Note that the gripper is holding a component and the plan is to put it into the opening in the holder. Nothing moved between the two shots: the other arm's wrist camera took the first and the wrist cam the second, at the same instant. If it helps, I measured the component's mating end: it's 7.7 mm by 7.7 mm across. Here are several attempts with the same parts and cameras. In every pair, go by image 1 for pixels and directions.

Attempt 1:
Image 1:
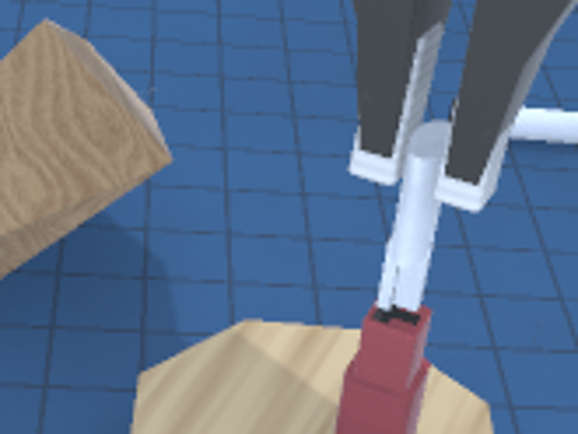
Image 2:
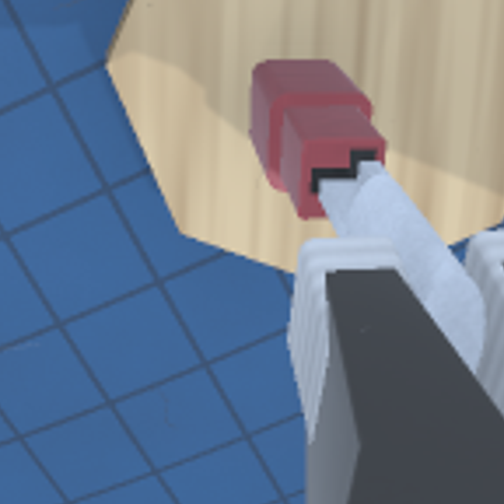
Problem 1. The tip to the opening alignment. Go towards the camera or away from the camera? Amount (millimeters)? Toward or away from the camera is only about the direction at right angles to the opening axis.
0.0 mm

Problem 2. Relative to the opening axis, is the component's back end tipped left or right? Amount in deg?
0 deg

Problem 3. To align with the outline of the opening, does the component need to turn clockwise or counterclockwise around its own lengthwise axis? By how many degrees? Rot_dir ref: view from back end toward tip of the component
0 deg
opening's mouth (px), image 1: (398, 313)

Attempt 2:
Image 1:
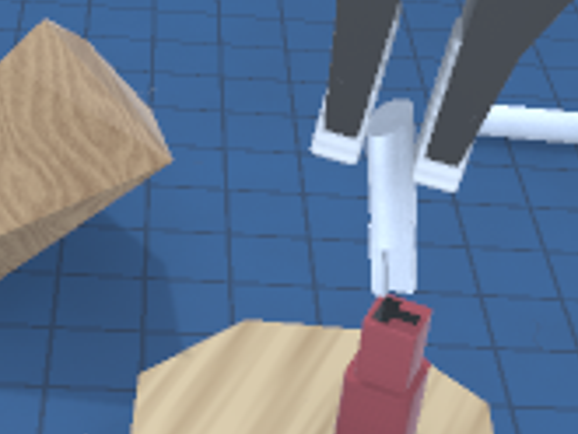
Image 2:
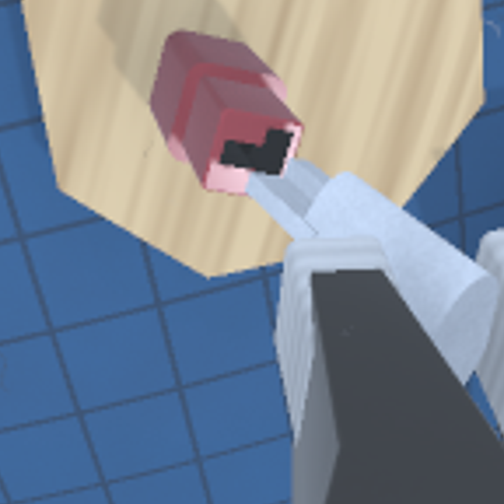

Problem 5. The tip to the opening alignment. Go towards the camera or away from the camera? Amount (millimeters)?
1.6 mm towards

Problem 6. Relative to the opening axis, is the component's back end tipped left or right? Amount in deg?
11 deg left

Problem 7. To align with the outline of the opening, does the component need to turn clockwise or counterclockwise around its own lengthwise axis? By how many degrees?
2 deg counterclockwise
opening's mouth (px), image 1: (398, 313)

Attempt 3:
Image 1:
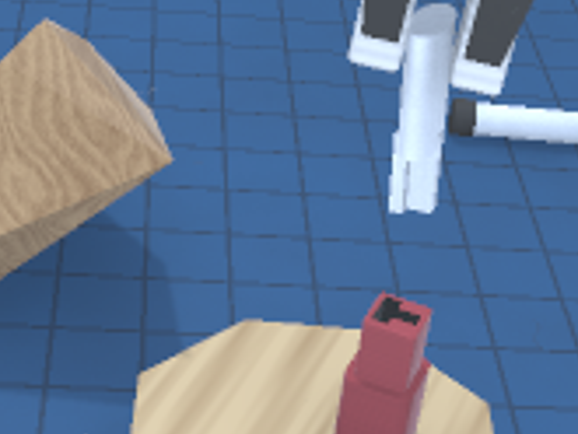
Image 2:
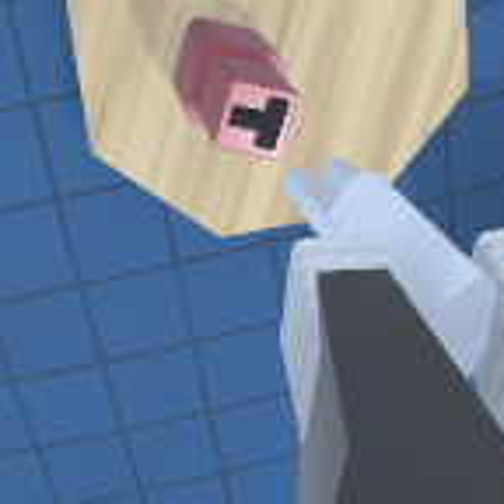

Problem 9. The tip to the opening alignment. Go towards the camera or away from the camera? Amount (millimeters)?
1.1 mm away

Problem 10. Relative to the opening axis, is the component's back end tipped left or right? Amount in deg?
5 deg left

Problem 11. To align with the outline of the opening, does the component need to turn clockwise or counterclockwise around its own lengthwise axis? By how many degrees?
1 deg counterclockwise
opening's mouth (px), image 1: (398, 313)
